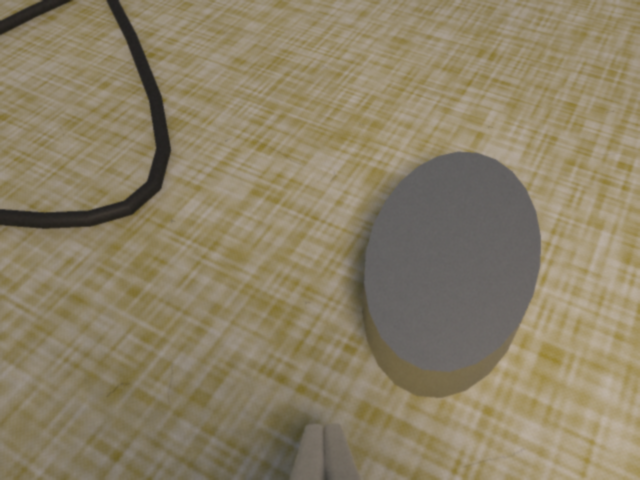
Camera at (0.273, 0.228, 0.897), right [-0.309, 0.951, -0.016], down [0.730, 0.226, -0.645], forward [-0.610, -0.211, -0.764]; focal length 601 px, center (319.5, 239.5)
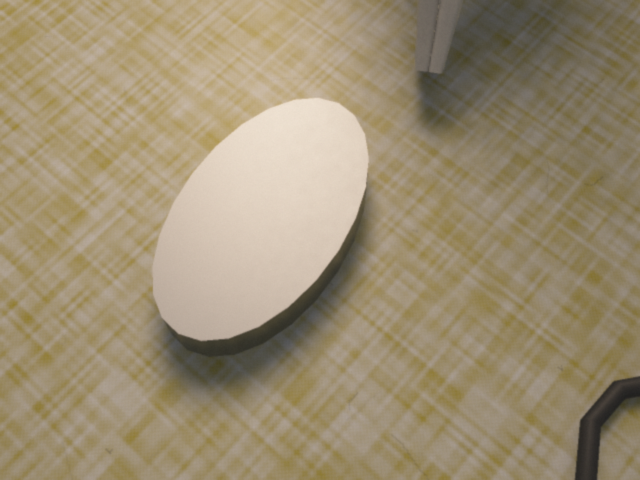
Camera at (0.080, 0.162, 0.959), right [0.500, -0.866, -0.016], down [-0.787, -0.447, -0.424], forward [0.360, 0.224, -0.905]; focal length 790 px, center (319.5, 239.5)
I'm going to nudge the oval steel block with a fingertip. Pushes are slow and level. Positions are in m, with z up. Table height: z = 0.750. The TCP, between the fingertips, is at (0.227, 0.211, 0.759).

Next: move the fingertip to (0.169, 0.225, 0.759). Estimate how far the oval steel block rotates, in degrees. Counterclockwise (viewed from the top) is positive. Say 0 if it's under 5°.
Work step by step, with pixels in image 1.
The push goes from (324, 467) to (433, 283).
In image 1, it goes mostly up.
The center of mass is at (450, 260). Projected to the push's height, it's at (451, 256).
The push's line passes through the center of mass.
Pushing up, through the center of mass, slides it with almost no turn.
Answer: 0
